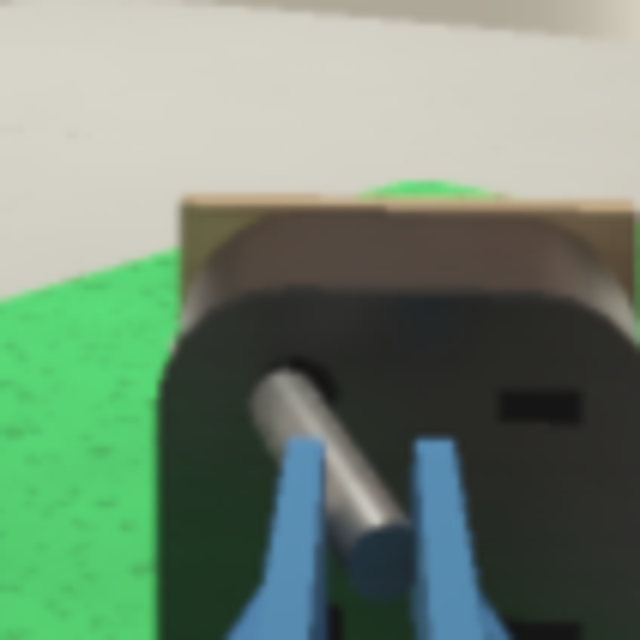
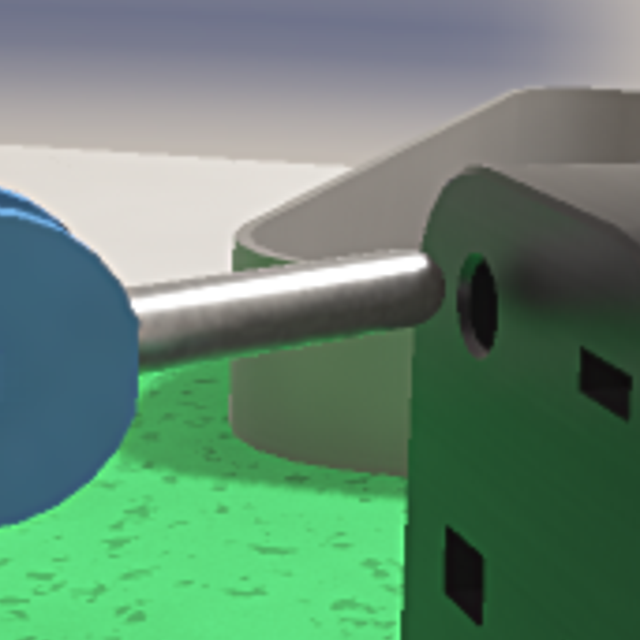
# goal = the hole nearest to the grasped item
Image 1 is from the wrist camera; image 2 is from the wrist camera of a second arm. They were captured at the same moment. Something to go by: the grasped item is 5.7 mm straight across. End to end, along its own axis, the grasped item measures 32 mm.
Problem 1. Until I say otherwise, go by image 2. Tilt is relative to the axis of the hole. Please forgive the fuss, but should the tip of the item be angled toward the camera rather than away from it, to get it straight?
Yes

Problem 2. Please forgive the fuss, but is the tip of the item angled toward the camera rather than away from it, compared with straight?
No

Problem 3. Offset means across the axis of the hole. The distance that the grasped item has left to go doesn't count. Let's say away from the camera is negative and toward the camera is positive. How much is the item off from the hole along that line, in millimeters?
-1.3 mm

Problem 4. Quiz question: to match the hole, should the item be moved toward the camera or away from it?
Toward it

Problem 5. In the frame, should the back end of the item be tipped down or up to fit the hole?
up

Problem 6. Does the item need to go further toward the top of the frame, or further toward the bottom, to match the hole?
Further toward the bottom

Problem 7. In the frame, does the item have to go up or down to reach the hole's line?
It has to go down in the frame.

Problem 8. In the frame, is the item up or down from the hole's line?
It's up from the line in the frame.
